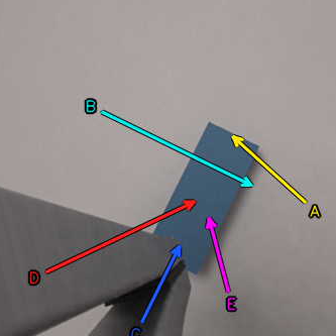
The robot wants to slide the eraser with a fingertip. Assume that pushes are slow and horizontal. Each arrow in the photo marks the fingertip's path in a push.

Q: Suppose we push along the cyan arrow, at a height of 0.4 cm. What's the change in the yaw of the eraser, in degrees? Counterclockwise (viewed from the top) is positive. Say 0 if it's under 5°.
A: -56
